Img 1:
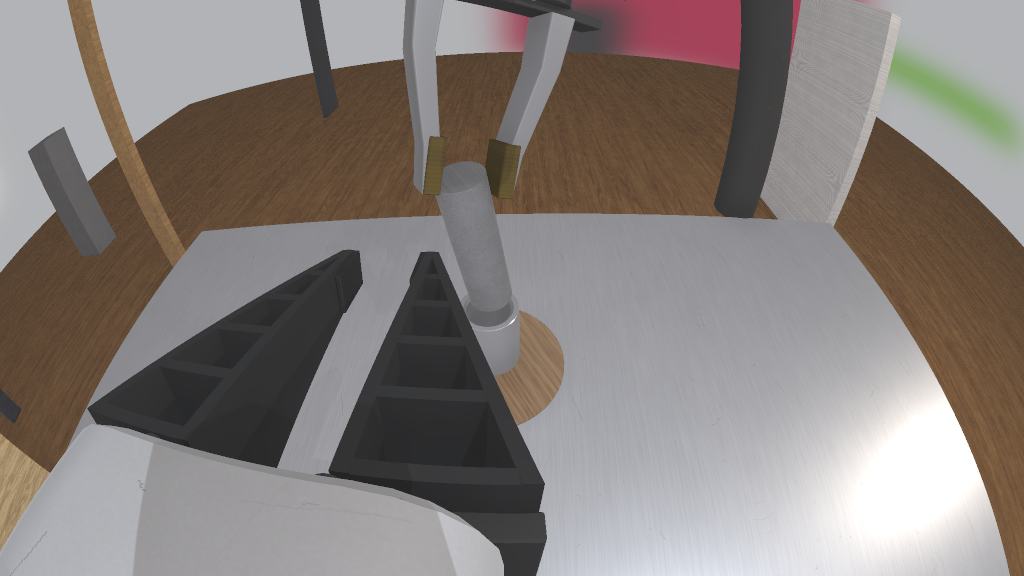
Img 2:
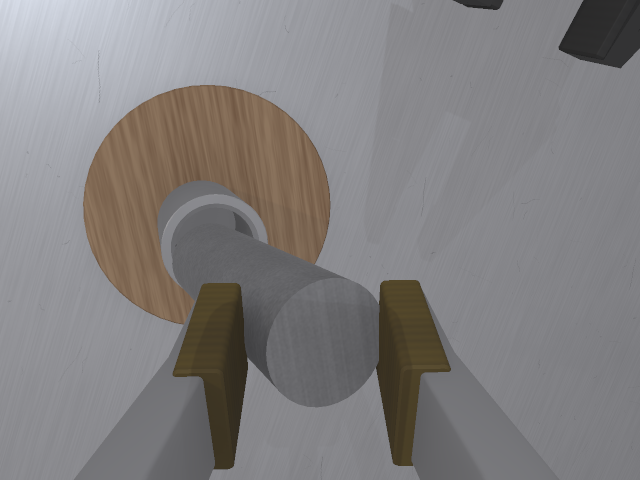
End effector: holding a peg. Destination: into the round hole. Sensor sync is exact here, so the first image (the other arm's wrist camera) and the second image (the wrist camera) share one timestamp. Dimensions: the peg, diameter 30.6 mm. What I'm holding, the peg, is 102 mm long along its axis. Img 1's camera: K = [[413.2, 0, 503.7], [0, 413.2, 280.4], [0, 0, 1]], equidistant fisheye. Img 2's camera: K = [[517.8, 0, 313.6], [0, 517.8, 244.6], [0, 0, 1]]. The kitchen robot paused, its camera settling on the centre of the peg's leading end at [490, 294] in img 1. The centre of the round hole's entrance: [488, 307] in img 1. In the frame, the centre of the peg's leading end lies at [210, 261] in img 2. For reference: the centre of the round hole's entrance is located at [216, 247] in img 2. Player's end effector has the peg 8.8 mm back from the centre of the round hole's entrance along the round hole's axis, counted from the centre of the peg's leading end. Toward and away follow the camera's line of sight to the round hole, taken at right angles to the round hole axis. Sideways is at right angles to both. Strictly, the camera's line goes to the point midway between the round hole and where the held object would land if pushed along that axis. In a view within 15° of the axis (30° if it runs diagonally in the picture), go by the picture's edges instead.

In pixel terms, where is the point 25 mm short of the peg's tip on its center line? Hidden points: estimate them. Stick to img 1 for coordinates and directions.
[484, 271]
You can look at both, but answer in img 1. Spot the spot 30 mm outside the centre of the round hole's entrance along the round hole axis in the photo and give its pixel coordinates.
[485, 276]
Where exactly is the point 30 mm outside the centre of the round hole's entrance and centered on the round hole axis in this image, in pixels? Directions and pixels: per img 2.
[227, 265]
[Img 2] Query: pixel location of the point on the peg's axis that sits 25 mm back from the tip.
[229, 273]
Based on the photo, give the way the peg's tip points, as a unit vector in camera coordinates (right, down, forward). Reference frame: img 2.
[-0.44, -0.16, 0.88]
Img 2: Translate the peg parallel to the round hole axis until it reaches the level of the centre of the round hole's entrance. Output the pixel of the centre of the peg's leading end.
[208, 255]
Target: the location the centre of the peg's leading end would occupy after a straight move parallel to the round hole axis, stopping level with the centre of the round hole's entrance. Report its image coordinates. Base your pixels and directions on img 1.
[491, 303]
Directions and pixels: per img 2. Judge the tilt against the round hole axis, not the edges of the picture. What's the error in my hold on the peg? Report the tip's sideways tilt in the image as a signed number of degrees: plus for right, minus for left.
-9°
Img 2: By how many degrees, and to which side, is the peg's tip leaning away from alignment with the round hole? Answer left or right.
9 degrees, left
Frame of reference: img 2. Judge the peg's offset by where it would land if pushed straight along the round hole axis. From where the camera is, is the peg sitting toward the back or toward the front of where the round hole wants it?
back
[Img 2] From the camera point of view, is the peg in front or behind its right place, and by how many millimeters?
Behind, 1.7 mm
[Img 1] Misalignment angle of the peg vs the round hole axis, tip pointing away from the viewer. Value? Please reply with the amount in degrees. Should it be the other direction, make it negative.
+5
